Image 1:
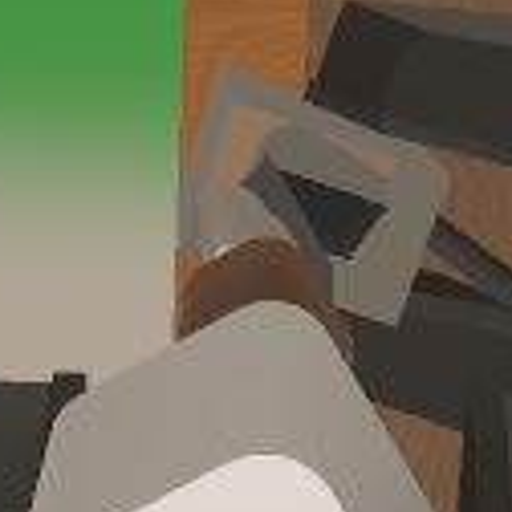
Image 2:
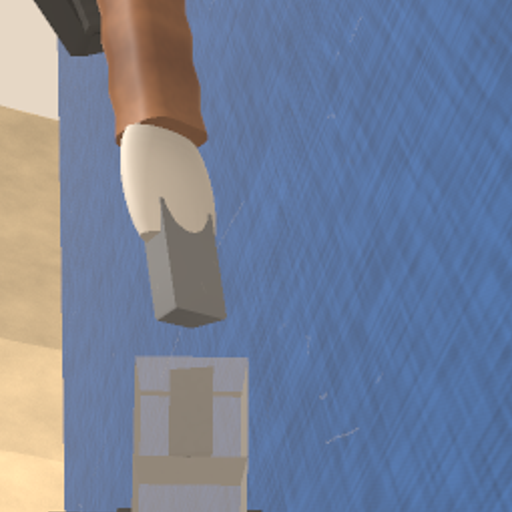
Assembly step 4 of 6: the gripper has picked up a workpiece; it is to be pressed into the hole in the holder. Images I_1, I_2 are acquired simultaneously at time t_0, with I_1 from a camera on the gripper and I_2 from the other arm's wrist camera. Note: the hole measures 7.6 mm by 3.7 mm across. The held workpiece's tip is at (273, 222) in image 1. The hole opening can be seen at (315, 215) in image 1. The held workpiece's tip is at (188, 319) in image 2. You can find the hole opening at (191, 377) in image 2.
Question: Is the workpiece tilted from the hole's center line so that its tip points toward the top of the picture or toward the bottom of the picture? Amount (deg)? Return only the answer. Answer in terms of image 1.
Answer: 8.0° up
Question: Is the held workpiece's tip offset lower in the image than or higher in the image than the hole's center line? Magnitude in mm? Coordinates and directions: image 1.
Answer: 0.5 mm higher
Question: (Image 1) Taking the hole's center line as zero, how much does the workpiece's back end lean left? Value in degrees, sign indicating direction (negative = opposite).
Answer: 3.4
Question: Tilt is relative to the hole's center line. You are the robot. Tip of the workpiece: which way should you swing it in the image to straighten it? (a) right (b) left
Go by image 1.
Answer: b
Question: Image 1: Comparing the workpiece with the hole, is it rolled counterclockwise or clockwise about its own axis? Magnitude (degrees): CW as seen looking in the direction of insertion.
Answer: 40.8° clockwise
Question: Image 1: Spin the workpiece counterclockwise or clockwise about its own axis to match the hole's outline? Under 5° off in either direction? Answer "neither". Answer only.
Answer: Counterclockwise
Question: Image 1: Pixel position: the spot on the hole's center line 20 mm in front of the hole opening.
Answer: (341, 274)
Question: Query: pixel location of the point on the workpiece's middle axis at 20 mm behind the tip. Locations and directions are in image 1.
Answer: (267, 343)
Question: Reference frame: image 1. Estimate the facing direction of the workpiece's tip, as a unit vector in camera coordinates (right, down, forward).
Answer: [0.02, -0.33, 0.94]
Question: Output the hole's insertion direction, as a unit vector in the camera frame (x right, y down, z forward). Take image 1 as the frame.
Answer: [-0.04, -0.20, 0.98]
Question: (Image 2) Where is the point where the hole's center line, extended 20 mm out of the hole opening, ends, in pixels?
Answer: (194, 161)
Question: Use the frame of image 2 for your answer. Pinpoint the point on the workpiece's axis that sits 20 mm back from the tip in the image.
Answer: (158, 114)
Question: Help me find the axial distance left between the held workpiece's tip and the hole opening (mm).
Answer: 6.2
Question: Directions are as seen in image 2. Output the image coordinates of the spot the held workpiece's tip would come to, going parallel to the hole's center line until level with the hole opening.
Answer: (187, 385)
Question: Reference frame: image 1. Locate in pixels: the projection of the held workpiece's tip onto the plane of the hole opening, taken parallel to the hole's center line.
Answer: (267, 206)
